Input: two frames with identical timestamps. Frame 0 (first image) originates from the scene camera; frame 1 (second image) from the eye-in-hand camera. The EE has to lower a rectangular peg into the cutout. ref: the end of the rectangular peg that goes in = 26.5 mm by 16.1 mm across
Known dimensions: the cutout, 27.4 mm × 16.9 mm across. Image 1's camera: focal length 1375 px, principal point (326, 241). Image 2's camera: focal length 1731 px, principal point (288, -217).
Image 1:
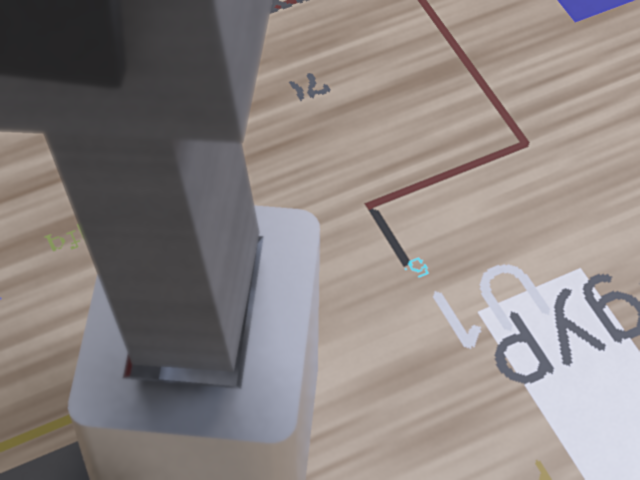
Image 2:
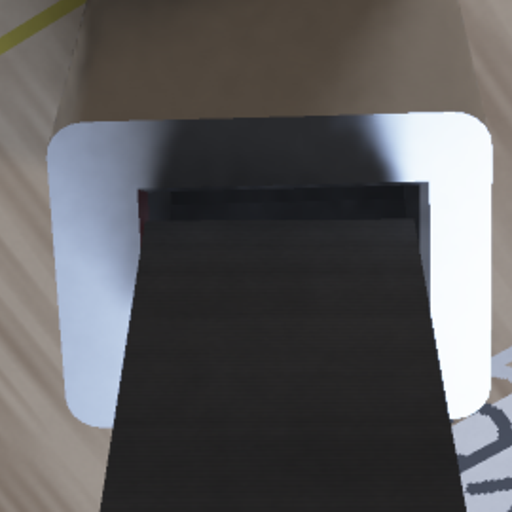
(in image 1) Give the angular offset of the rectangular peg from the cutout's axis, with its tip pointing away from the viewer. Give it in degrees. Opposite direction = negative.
-2

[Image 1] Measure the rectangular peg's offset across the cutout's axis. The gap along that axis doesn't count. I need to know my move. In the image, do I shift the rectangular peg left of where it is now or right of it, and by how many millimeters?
Left of it, 1 mm

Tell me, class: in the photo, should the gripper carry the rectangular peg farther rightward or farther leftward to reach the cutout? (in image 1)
It should carry it farther leftward.

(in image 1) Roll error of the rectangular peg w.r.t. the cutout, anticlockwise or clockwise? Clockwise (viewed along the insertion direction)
Clockwise

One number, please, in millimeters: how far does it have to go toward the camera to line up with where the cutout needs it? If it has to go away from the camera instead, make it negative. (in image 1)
-1 mm

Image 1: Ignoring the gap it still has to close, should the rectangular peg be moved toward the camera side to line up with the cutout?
No
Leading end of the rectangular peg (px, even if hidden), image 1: (198, 299)
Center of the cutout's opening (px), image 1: (195, 304)
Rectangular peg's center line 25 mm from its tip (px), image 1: (172, 206)
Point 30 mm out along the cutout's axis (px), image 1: (181, 195)
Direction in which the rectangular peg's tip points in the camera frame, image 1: [0.08, 0.58, 0.81]
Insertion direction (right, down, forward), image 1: [-0.01, 0.56, 0.83]
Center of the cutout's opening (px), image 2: (286, 267)
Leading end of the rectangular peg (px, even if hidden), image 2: (279, 289)
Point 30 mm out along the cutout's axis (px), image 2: (286, 466)
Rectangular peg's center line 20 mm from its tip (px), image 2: (281, 400)
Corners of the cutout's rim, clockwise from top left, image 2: (146, 196), (420, 189), (421, 335), (155, 342)
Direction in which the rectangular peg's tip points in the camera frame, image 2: [-0.01, -0.21, 0.98]
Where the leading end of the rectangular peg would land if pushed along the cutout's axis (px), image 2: (279, 274)
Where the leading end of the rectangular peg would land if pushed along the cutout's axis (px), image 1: (199, 308)
